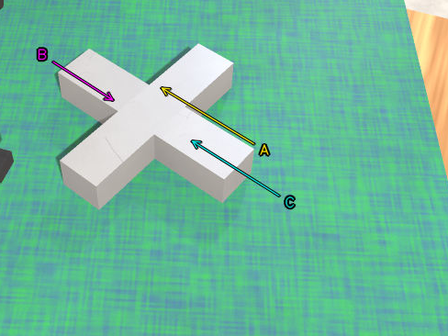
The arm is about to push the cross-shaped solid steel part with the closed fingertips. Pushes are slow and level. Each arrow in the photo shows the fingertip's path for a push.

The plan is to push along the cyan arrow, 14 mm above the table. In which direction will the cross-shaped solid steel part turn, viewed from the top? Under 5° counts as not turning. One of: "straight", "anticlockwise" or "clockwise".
straight

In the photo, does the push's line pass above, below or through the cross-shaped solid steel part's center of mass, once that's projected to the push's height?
Through it

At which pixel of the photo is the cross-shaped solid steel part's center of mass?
(151, 121)

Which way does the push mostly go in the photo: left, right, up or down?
left

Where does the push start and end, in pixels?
From (279, 195) to (192, 141)
